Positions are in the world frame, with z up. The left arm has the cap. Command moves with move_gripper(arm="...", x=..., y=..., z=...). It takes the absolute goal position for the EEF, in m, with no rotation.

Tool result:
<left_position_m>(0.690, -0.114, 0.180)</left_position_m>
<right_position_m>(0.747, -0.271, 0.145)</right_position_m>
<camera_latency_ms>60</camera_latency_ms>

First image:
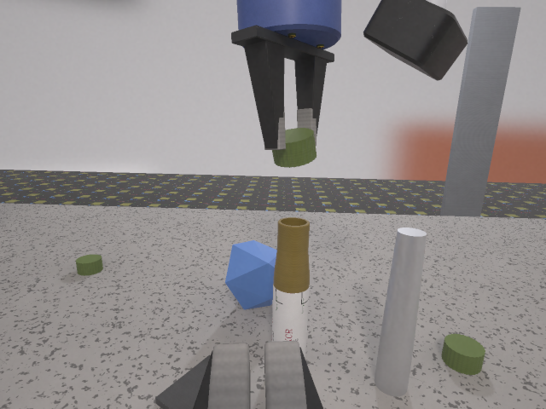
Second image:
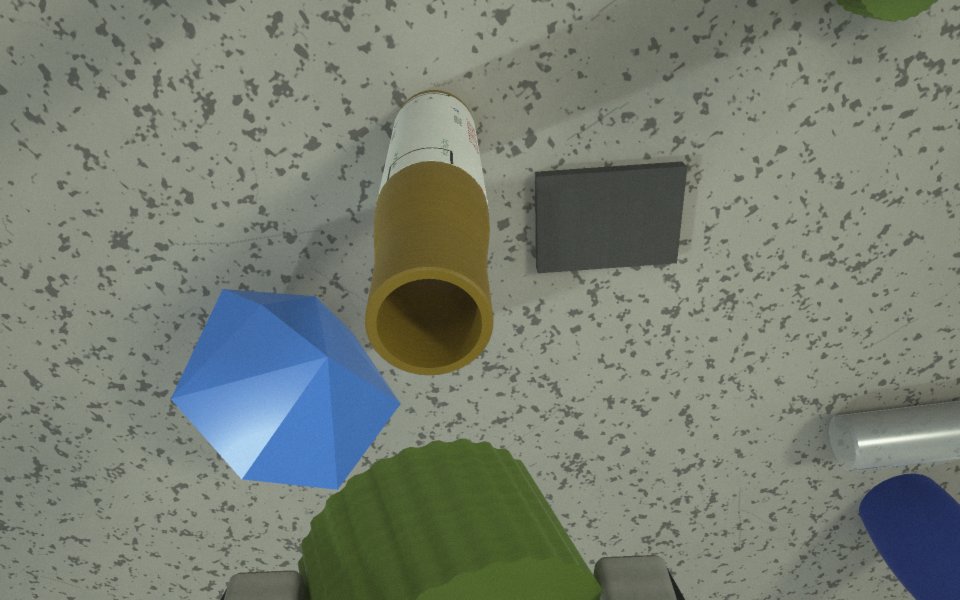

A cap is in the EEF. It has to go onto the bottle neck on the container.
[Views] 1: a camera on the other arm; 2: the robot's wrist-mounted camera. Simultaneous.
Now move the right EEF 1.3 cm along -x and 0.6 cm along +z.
move_gripper(arm="right", x=0.734, y=-0.271, z=0.151)

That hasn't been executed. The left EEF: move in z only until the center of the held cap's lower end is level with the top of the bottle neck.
move_gripper(arm="left", x=0.690, y=-0.114, z=0.133)
